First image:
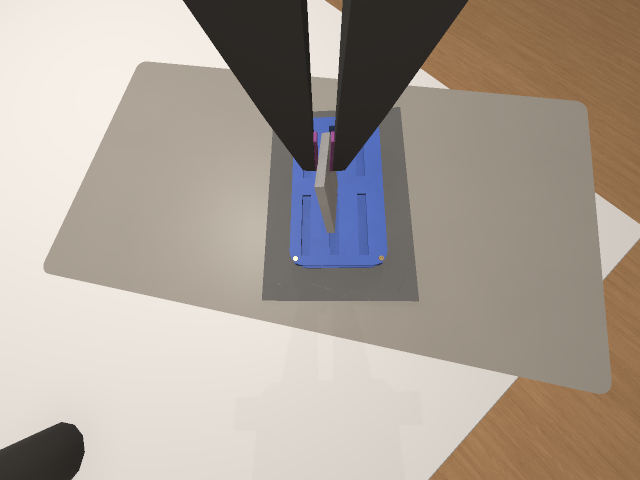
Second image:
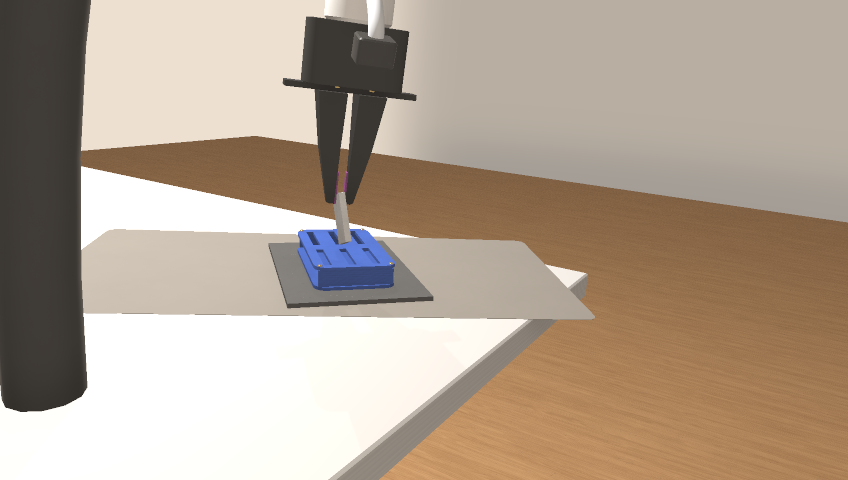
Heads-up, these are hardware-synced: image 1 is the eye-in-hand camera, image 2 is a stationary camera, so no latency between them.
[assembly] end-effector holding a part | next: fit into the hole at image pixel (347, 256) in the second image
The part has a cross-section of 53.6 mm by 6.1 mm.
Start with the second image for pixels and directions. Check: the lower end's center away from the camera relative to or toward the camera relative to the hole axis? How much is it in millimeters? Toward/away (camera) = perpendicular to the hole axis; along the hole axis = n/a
11.3 mm away
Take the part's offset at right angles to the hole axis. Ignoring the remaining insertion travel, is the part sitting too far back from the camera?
Yes.
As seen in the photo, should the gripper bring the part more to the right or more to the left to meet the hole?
It should bring it more to the right.
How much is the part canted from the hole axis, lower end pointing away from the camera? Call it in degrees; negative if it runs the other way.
-18
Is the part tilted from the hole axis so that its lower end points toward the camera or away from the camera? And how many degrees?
18° toward
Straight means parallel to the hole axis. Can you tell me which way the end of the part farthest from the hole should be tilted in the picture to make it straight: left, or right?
Right
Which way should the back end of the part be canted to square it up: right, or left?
It should be canted right.
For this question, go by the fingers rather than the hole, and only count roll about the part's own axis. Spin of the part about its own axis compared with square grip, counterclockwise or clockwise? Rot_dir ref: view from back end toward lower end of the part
Clockwise
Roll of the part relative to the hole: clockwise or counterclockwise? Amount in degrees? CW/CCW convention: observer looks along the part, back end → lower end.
2° clockwise
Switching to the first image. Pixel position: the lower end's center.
x=332, y=206
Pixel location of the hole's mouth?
x=334, y=223
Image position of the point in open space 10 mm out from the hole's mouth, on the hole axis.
x=333, y=220
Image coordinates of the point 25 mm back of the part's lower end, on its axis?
x=328, y=184
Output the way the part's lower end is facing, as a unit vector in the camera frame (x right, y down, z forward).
[0.17, 0.54, 0.82]
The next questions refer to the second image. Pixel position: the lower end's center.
x=345, y=243
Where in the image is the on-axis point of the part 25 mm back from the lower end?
x=341, y=219
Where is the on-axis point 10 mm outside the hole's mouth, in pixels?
x=347, y=246
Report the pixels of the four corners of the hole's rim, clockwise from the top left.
x=338, y=248, x=345, y=248, x=356, y=264, x=348, y=264
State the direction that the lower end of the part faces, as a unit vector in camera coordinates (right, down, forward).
[0.14, 0.99, -0.02]
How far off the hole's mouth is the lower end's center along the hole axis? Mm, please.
10.8 mm
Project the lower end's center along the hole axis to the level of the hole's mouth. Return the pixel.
x=344, y=253
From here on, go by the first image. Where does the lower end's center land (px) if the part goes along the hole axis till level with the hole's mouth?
x=333, y=210
